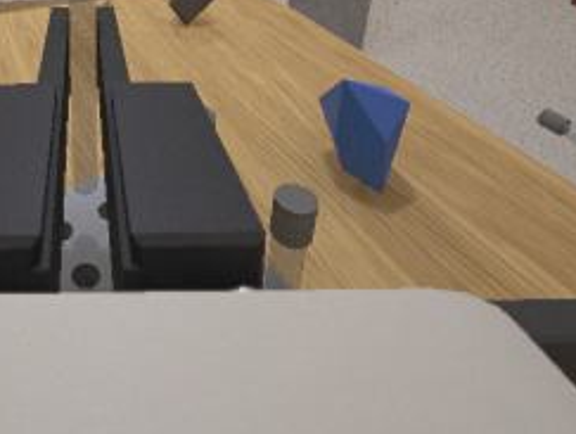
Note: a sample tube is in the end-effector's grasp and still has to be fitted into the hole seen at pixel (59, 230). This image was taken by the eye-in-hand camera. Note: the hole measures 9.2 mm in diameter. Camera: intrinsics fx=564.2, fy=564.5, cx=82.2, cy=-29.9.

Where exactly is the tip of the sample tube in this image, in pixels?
(85, 192)

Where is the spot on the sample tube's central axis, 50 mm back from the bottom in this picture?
(83, 48)

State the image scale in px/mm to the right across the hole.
2.9

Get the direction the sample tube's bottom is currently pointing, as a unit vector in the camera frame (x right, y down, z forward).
[0.01, 0.98, 0.20]

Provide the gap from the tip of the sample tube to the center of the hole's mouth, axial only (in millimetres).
16.3 mm

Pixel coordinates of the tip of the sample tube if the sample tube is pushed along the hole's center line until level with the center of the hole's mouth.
(85, 230)

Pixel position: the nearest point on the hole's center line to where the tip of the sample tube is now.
(58, 193)

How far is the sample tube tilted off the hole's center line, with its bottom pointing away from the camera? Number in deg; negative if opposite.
-9.5

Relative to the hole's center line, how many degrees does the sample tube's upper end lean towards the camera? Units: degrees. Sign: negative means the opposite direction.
-9.5
